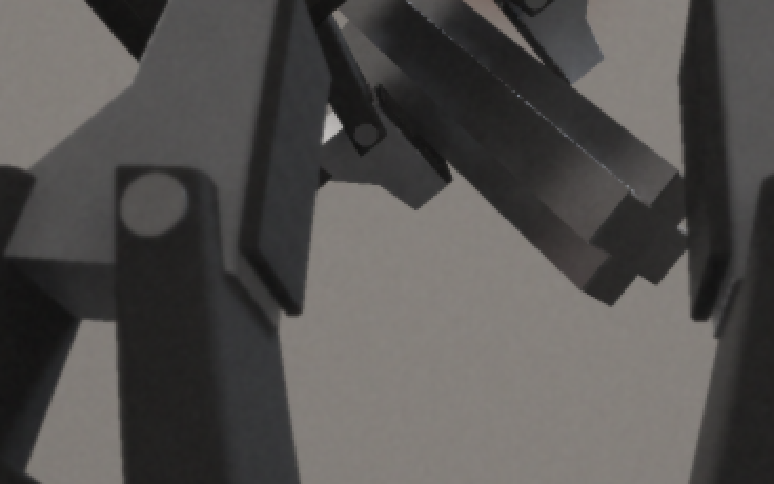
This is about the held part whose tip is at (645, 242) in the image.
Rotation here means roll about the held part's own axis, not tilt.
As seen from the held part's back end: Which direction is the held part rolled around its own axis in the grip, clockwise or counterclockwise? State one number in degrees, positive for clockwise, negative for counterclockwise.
+7.3
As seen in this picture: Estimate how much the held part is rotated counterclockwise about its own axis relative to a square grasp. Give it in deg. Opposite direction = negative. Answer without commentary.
+7.3
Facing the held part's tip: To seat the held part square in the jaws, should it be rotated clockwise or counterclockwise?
Clockwise
